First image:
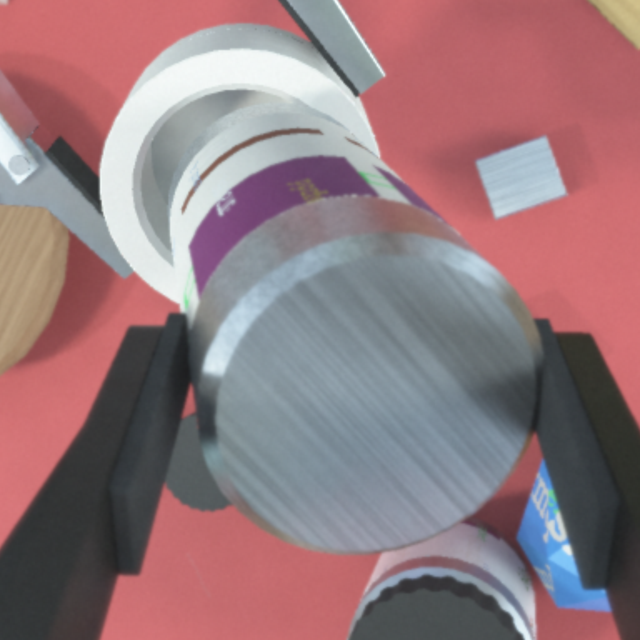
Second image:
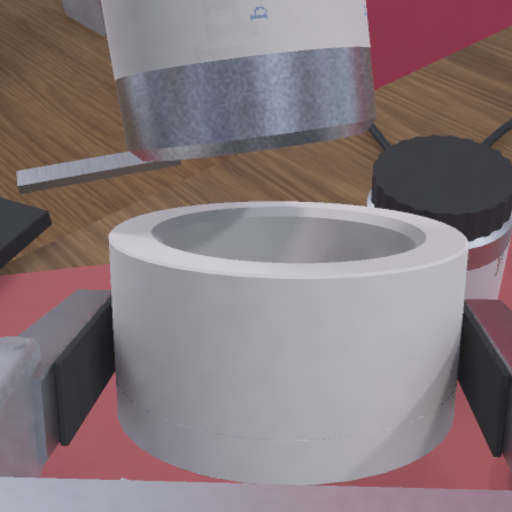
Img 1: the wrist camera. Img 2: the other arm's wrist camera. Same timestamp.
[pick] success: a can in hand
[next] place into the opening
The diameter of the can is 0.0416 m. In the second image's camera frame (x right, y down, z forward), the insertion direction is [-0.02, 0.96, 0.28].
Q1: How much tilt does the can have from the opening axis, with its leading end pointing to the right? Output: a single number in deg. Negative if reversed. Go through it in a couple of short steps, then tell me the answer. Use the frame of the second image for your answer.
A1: Leading end at [254, 145]
20 mm back along its center line: [237, 20]
If it were straight, that would be at [255, 18]
The difference has a component of 17.9 px to the left
At about 6.22 px/mm, that's 17.9 / 6.22 = 2.9 mm
Its back end leans asin(2.9 / 20) = 8° that way, so its leading end points to the right
=> 8

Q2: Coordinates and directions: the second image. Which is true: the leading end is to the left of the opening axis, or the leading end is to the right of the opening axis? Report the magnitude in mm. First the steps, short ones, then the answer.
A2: Leading end at [254, 145], opening at [289, 230]
Gap along the axis ≈ 13.8 mm
Pushed straight in, it lands at [254, 226]
Its miss has a component of 35.2 px to the left
Scale that way ≈ 5.84 px/mm
Offset = 35.2 / 5.84 = 6.0 mm
=> Left, 6.0 mm

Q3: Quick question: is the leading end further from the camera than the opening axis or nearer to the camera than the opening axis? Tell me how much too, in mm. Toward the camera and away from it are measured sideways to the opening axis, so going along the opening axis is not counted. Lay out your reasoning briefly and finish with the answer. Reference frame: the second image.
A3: The second image: leading end at [254, 145], opening at [289, 230]
The first image: leading end at [273, 205], opening at [241, 191]
Let g be the gap along the axis, d the offset away from the second image's camera, and s the offset to the right in the second image
s ≈ -6.0 mm
In the second image it looks 14.1 mm out along the axis: 0.98 g + 0.2 d = 14.1
In the first image it looks 6.4 mm across the axis (right is positive): 0.72 d - 0.69 s = 6.4
Solving: g = 13.7 mm, d = 3.1 mm
=> Further, 3.1 mm
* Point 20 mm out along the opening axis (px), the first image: [239, 225]
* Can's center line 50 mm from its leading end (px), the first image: [321, 297]
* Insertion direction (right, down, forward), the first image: [-0.02, -0.37, 0.93]
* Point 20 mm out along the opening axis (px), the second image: [291, 108]
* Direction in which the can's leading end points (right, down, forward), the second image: [0.12, 0.96, 0.24]
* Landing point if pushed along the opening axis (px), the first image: [273, 183]

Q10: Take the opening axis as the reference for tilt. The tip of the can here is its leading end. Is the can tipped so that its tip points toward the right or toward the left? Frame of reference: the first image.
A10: Its tip points toward the left.

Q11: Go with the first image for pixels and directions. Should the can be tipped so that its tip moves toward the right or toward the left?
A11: Its tip should move toward the right.

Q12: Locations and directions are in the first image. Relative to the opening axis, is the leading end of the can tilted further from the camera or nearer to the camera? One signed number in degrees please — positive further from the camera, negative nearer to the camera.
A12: 4

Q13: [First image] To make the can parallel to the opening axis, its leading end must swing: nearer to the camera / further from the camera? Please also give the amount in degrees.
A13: Nearer, 4 deg
